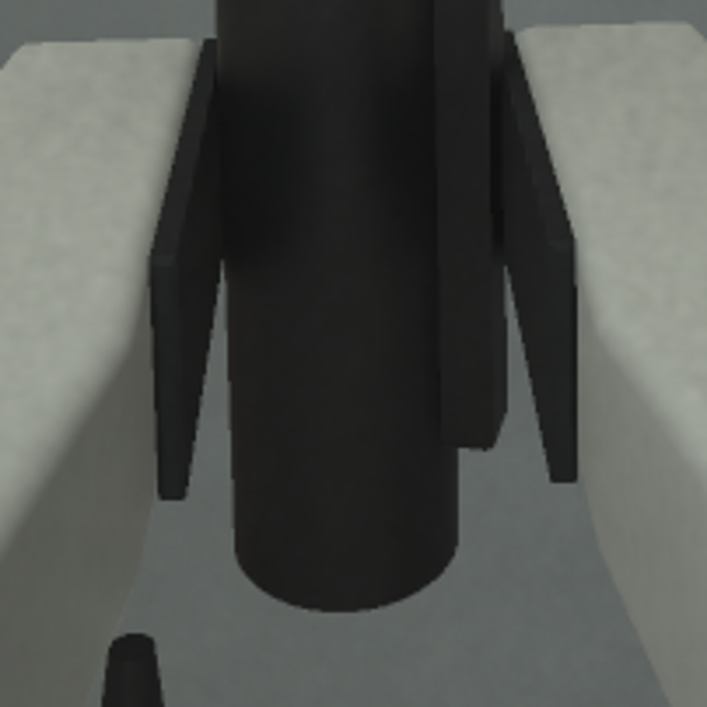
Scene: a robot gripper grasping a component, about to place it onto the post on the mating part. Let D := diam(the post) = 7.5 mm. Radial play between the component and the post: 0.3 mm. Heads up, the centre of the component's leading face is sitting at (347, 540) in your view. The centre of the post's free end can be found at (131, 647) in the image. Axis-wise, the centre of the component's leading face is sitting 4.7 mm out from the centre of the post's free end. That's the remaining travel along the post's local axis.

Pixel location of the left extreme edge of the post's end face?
(108, 648)

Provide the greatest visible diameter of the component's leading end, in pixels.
225 px

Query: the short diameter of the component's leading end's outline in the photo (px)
142 px

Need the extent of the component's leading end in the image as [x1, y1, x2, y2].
[234, 473, 458, 617]

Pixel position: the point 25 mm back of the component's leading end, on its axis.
(334, 49)

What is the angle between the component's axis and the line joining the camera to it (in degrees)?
55°

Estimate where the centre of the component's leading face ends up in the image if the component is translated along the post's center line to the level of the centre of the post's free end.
(347, 633)

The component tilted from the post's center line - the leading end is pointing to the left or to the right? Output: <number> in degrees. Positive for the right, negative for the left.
2

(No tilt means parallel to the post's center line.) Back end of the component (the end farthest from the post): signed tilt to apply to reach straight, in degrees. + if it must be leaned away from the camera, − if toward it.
5°

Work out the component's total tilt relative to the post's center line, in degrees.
5°
